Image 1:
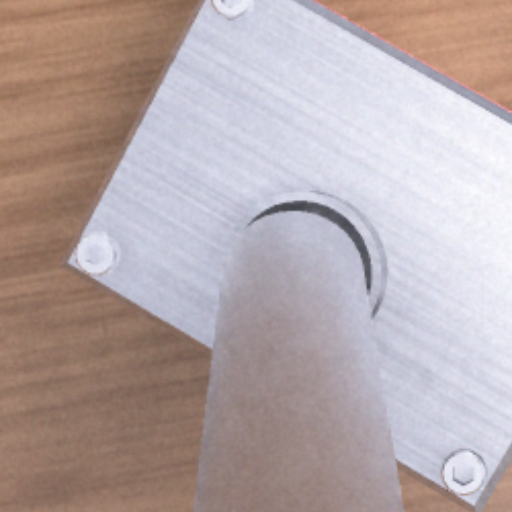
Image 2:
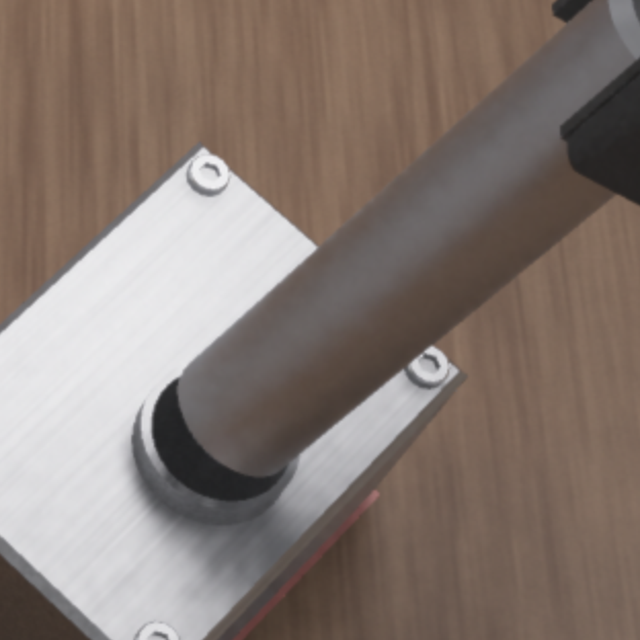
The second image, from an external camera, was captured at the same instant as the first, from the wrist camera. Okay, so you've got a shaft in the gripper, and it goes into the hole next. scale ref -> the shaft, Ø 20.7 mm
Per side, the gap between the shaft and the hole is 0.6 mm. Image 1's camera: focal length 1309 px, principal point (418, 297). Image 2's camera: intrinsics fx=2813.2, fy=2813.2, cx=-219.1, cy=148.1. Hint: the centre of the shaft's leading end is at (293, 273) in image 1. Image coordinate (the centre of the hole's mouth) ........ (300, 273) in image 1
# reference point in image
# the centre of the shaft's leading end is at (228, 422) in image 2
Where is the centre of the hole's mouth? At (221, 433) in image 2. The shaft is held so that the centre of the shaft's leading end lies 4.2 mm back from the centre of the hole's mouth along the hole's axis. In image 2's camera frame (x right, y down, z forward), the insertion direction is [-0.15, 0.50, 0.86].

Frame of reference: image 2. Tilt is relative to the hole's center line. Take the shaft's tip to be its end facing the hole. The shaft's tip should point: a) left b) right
b
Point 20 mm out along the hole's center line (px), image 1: (266, 282)
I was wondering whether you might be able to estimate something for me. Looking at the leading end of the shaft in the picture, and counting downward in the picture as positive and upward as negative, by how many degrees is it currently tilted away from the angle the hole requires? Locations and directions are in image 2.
+9°
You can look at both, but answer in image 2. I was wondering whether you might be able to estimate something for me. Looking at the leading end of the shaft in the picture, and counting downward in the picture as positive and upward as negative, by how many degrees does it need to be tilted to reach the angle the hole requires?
-9°
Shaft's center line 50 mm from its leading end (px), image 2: (439, 240)
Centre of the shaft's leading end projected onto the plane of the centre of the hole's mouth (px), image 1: (299, 272)
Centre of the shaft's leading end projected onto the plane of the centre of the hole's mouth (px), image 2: (220, 433)
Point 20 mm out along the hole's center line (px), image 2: (260, 376)
